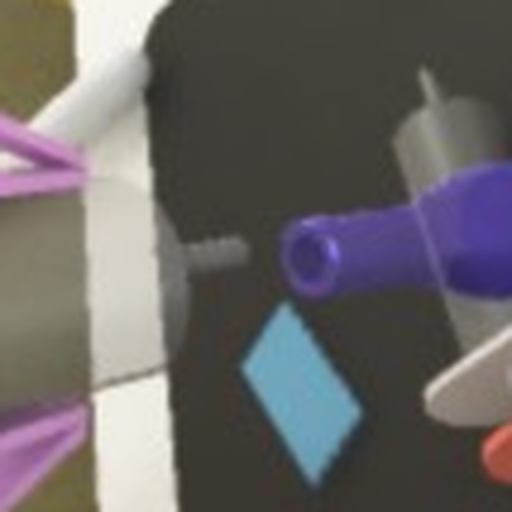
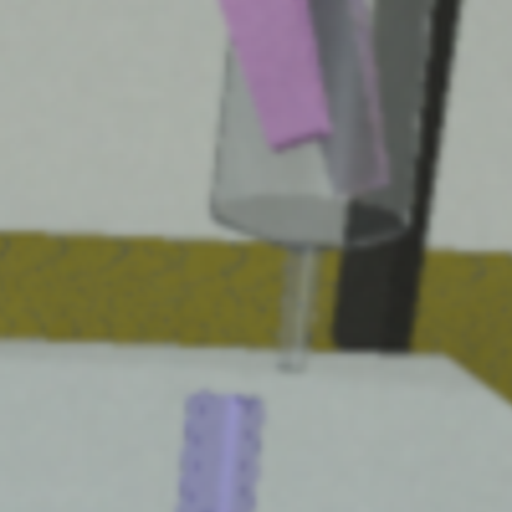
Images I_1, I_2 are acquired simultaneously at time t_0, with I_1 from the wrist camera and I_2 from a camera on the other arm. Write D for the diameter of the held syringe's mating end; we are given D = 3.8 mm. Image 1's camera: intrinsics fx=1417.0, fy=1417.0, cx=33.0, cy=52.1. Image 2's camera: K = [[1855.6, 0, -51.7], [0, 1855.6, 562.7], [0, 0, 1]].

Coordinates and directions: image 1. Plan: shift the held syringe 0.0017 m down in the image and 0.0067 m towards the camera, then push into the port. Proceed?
Not yet. Tilt the held syringe's rear end 4° up in the image, pivoting on its tip. Then make that move, and guide it straight in.
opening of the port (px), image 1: (307, 259)
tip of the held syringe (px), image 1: (239, 251)
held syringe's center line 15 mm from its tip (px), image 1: (129, 275)
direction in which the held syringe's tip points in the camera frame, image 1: [0.83, -0.08, 0.55]
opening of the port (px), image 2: (226, 397)
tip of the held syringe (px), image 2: (291, 369)
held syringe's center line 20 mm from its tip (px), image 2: (311, 181)
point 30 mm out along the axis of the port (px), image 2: (252, 115)
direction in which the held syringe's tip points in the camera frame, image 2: [-0.11, 0.99, -0.05]
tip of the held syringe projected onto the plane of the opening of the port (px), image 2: (289, 399)
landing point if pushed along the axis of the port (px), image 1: (261, 248)
